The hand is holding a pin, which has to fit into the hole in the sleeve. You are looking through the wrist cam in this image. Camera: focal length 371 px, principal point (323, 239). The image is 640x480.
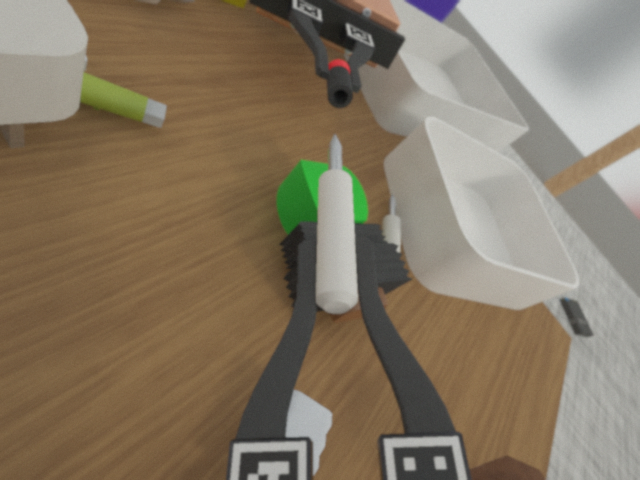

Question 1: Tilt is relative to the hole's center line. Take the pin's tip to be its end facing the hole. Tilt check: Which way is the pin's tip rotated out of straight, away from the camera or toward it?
The tip is rotated 4° toward the camera.
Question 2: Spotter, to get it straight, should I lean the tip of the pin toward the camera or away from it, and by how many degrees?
Away from the camera, 4°
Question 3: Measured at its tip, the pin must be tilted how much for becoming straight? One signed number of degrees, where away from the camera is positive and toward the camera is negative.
+4°
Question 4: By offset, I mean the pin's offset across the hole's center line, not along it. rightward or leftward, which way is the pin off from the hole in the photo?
leftward
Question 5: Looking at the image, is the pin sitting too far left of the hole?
Yes
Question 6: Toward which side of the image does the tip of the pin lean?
Right
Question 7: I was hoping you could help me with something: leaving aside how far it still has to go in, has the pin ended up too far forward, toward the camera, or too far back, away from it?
back
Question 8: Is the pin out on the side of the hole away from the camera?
Yes
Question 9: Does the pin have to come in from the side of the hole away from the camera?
Yes
